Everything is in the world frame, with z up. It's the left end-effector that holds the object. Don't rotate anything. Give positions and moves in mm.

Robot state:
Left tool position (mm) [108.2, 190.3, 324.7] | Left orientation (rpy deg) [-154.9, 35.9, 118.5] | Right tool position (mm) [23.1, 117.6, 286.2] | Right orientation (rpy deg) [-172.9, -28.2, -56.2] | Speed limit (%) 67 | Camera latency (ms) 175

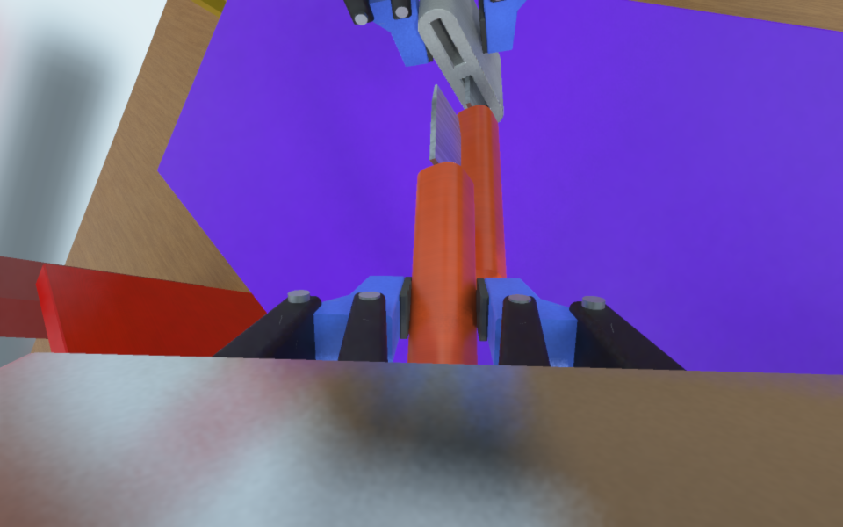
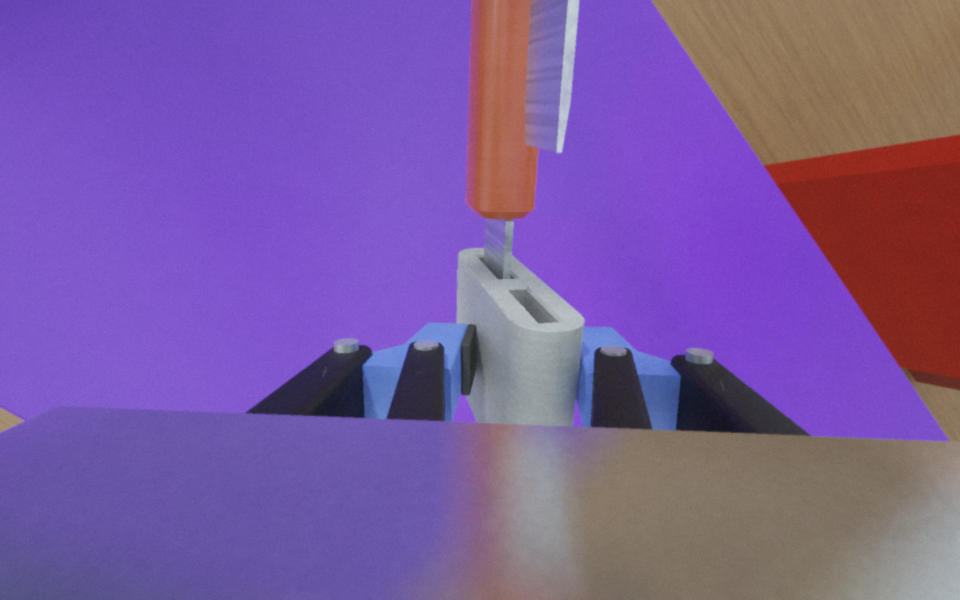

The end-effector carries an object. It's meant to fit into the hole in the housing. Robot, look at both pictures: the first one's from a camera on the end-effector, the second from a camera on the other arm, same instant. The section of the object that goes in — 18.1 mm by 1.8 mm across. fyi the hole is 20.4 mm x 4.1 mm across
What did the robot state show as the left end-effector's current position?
[108.2, 190.3, 324.7]
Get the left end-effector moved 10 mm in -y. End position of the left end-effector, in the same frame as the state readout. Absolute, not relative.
[108.2, 180.3, 324.7]
